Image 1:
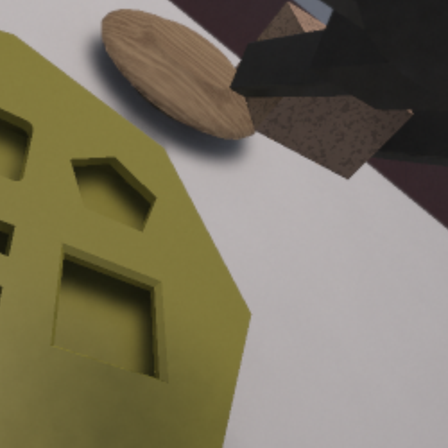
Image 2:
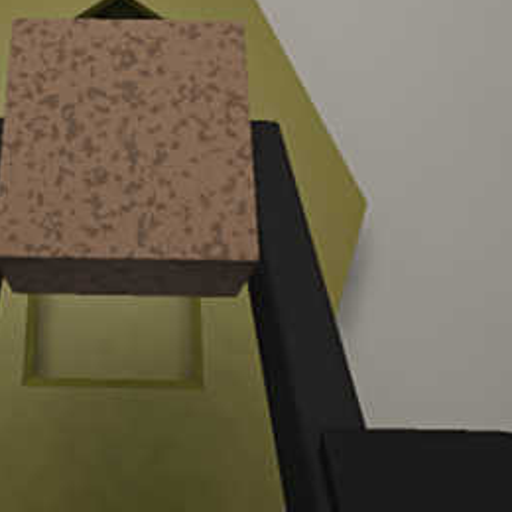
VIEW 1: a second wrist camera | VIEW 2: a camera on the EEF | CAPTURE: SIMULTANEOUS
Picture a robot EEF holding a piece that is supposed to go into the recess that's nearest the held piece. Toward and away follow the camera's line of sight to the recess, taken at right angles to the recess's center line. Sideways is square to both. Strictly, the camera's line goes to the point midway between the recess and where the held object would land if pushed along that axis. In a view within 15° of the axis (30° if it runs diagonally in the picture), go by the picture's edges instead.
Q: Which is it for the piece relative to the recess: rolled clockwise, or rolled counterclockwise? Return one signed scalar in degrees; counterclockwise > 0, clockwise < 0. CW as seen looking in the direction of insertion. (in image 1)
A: 0

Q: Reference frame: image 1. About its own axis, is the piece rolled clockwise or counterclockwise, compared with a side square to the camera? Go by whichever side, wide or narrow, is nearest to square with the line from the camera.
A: Counterclockwise
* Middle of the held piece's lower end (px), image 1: (288, 121)
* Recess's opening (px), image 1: (112, 309)
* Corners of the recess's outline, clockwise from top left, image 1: (66, 248), (157, 283), (162, 375), (57, 341)
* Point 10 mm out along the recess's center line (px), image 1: (128, 291)
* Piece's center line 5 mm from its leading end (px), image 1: (300, 108)
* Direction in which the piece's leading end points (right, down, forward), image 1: [-0.55, 0.72, 0.42]
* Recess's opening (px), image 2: (114, 291)
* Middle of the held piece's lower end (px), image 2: (126, 185)
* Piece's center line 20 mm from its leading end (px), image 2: (126, 139)
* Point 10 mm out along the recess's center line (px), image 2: (113, 283)
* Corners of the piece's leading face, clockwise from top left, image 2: (29, 86), (225, 89), (236, 297), (13, 293)
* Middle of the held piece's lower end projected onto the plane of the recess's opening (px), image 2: (124, 294)
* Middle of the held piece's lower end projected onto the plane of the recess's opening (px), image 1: (119, 313)

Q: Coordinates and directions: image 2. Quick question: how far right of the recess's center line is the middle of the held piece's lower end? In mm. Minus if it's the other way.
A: +2.5
